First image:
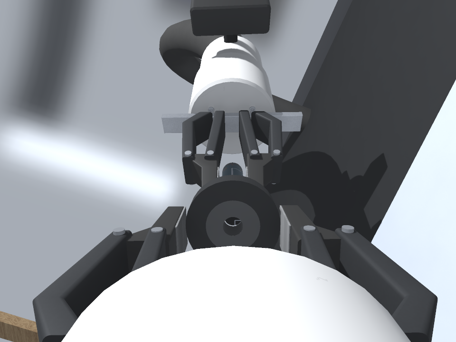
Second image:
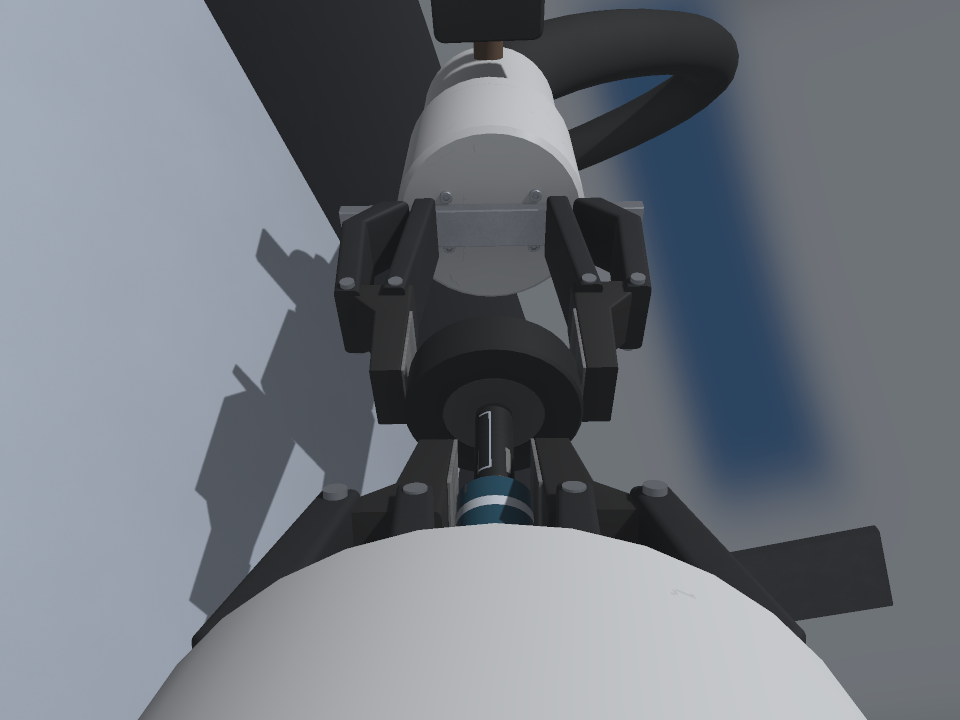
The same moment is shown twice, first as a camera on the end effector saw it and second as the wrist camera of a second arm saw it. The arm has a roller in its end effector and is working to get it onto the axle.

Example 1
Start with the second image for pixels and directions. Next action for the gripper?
It's lined up and straight, so push it straight on.
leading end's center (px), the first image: [233, 217]
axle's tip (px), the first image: [233, 216]
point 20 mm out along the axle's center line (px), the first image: [233, 231]
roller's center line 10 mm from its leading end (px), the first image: [232, 224]
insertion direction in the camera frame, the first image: [0.01, -0.22, 0.98]
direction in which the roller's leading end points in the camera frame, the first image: [0.01, -0.22, 0.97]
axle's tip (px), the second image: [493, 419]
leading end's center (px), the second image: [493, 416]
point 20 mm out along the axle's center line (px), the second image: [492, 369]
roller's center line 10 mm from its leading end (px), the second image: [493, 391]
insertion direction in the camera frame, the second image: [0.00, 0.65, -0.76]
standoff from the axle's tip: 1.0 mm
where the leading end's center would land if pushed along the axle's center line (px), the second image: [493, 419]
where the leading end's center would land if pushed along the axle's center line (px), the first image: [233, 216]
